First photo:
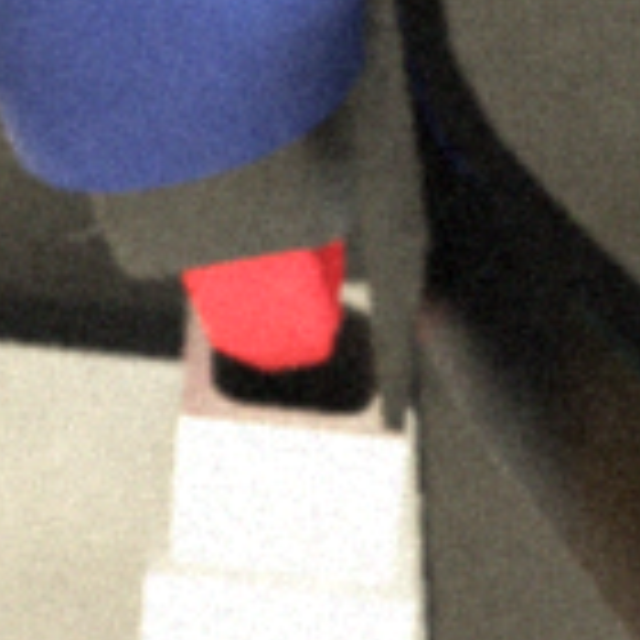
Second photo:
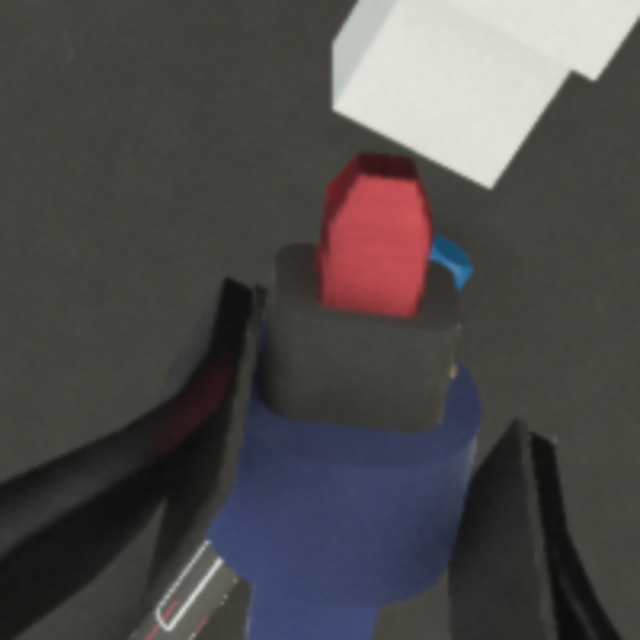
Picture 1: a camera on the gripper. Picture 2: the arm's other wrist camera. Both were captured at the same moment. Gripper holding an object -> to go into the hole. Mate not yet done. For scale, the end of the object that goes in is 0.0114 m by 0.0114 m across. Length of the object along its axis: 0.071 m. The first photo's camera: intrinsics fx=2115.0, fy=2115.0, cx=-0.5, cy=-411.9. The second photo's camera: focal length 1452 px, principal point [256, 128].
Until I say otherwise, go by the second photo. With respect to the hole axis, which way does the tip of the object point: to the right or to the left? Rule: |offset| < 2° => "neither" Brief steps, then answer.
Tip at [387, 166]
50 mm back along its center line: [324, 531]
If it were straight, that would be at [179, 493]
The difference has a component of 144.9 px to the right
At about 8.33 px/mm, that's 144.9 / 8.33 = 17.4 mm
Its back end leans asin(17.4 / 50) = 20° that way, so its tip points to the left
=> Left
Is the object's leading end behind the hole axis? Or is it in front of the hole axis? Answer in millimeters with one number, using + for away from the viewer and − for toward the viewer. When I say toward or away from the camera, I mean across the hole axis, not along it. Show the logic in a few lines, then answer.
The second photo: tip at [387, 166], hole at [408, 112]
The first photo: tip at [295, 339], hole at [293, 351]
Let g be the gap along the axis, d the offset away from the second photo's camera, and s the offset to the right in the second photo
s ≈ 1.1 mm
In the second photo it looks 6.1 mm out along the axis: 0.95 g - 0.32 d = 6.1
In the first photo it looks 1.0 mm out along the axis: 0.74 g + 0.64 d - 0.2 s = 1.0
Solving: g = 5.1 mm, d = -4.0 mm
=> -4.0
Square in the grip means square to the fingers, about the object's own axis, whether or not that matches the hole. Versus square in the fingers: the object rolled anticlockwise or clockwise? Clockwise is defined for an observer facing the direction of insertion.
Clockwise
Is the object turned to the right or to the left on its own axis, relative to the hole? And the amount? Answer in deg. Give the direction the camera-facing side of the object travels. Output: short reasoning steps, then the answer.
Across its tip, its midline runs from [358, 163] to [415, 169]
Matched to the hole, that would run from [358, 162] to [415, 170]
So it's rolled about 2° to the right
=> 2° right
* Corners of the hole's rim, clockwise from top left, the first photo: [221, 292], [366, 308], [369, 414], [215, 397]
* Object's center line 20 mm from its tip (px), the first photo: [221, 149]
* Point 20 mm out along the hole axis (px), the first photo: [309, 165]
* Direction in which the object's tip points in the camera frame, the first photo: [0.35, 0.89, 0.31]
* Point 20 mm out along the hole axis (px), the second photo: [319, 253]
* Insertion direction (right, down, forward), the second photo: [0.47, -0.80, -0.38]
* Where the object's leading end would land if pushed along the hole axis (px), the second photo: [411, 128]
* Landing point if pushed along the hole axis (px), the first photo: [291, 385]
